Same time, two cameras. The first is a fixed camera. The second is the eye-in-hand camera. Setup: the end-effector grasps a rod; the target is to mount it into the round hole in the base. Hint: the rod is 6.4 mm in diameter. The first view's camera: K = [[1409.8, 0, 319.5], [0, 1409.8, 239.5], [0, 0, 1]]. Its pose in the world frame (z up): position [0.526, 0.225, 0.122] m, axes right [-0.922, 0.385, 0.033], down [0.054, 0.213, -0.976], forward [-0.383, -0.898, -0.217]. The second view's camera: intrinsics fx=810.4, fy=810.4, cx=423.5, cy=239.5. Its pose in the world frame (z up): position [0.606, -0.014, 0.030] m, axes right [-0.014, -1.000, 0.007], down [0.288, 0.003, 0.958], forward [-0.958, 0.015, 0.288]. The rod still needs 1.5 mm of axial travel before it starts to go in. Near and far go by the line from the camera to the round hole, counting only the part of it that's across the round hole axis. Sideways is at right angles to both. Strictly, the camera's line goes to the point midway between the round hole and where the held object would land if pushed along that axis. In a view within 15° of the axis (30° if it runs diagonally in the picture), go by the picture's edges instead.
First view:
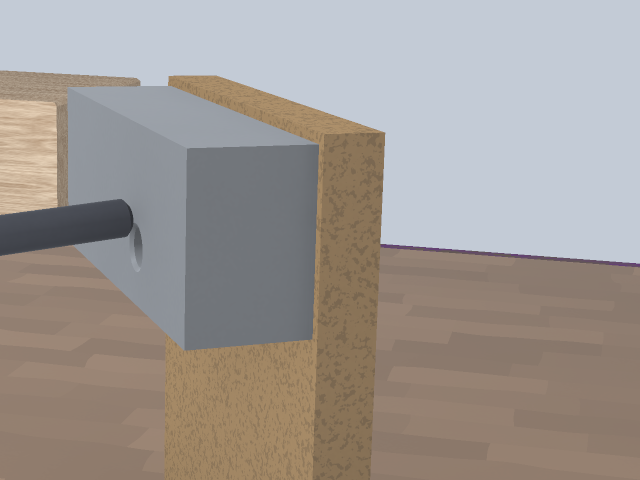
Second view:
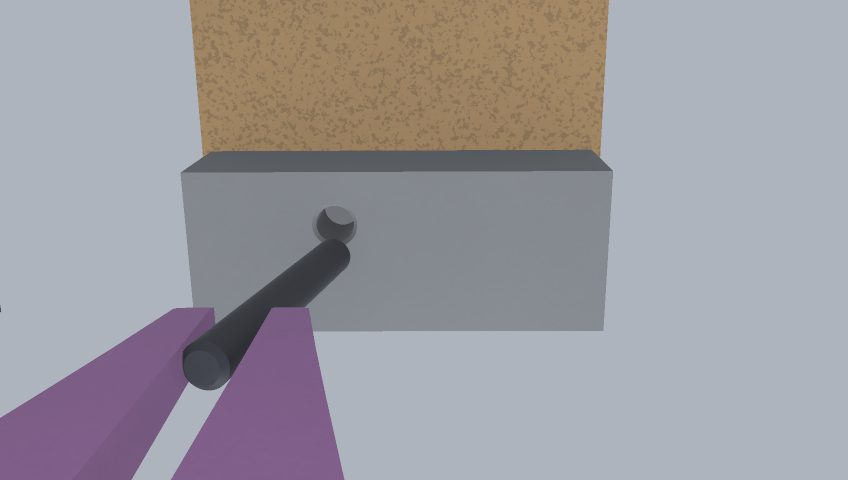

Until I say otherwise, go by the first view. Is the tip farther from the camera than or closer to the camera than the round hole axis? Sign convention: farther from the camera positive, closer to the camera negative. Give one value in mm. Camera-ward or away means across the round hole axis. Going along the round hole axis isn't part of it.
-1
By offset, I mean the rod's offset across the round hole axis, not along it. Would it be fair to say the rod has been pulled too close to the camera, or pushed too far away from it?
pulled
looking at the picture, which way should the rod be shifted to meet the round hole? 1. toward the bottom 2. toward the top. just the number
1
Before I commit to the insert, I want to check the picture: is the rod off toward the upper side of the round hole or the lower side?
It's off toward the upper side in the picture.
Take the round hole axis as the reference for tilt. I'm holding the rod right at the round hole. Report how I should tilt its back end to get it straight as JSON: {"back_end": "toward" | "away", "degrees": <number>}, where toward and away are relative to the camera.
{"back_end": "away", "degrees": 9.4}
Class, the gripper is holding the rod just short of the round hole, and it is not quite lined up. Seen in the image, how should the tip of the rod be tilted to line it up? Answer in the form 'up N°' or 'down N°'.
down 5.0°
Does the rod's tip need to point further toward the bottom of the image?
Yes
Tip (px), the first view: (127, 217)
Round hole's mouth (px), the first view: (135, 247)
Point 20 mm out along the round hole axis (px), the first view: (14, 254)
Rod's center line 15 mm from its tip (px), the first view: (41, 229)
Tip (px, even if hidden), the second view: (334, 254)
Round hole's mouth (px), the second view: (334, 225)
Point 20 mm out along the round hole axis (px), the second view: (319, 259)
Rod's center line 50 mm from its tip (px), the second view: (213, 358)
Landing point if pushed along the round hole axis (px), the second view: (335, 252)
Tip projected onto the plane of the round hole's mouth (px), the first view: (136, 216)
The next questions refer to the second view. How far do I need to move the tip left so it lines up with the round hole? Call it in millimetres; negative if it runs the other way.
2
